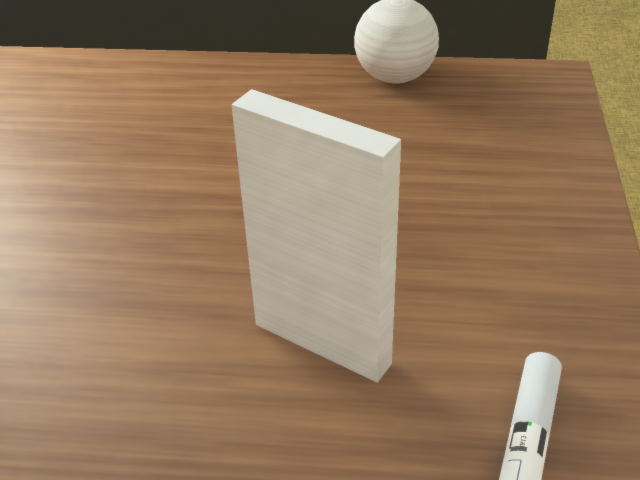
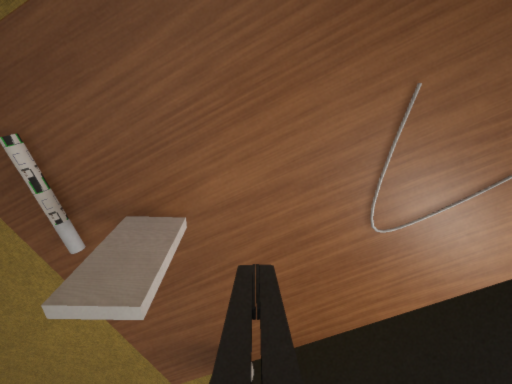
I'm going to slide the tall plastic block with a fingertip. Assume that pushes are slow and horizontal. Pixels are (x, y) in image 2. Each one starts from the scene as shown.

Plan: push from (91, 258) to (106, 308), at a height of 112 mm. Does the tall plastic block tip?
Yes.

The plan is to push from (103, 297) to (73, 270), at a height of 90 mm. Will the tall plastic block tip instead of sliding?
Yes
